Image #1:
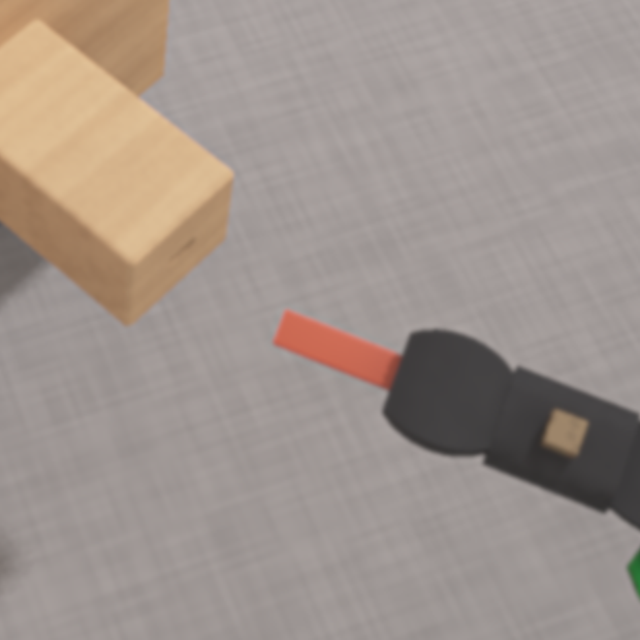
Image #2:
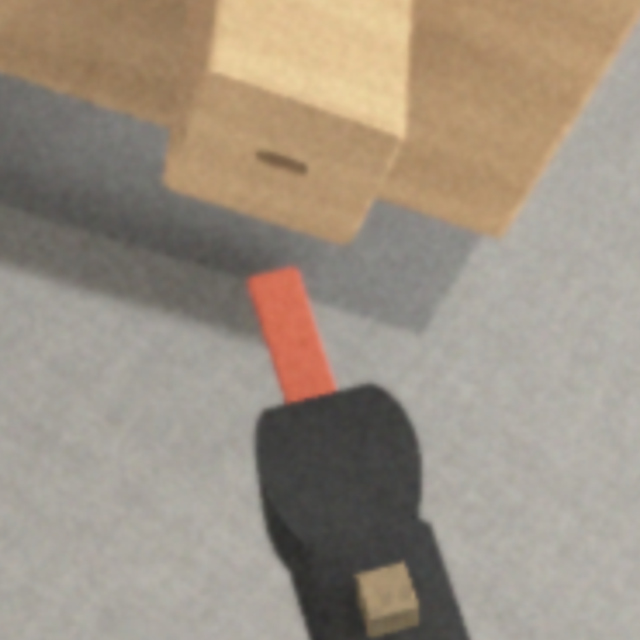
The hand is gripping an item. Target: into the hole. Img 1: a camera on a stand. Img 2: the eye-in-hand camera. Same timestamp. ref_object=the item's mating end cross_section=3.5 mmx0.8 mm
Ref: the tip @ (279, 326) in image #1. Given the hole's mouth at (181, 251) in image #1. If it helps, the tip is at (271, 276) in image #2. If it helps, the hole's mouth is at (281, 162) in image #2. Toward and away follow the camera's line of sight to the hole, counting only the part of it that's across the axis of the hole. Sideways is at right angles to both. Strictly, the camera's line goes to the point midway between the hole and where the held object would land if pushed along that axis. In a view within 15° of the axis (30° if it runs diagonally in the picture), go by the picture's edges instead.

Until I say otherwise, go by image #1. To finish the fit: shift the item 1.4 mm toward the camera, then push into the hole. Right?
No. That move goes the wrong way. Tilt the item's tail end 17° down in the image and 11° toward the camera, pivoting on its tip. Twist it 23° clockwise, as seen from its tail end. Shift the item 1.4 mm away from the camera. Then slide it straight in.
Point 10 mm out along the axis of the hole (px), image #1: (260, 315)
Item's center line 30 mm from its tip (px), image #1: (592, 451)
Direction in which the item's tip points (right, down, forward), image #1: [-0.92, -0.33, 0.21]
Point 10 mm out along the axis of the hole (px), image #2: (272, 265)
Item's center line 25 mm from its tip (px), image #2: (377, 603)
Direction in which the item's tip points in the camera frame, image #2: [-0.29, -0.90, 0.32]
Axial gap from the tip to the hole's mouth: 12.4 mm
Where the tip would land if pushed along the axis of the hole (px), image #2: (283, 146)
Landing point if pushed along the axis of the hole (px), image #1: (179, 246)

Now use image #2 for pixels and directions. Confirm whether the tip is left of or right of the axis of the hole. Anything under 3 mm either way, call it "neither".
neither

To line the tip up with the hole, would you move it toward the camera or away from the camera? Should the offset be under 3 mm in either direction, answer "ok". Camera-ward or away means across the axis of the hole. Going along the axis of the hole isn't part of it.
ok
